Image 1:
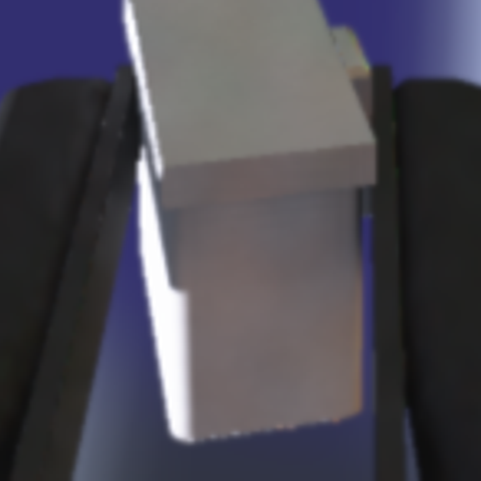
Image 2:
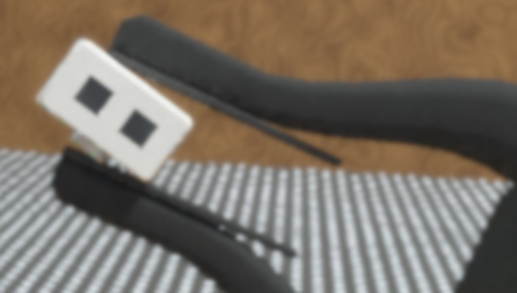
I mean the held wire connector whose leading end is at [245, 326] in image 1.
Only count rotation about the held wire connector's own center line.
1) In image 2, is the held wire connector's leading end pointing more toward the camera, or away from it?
Toward

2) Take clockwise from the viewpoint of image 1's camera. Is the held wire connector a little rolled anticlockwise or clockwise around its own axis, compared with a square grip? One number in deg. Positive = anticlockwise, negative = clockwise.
12.1

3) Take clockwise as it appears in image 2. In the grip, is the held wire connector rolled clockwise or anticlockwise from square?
Clockwise
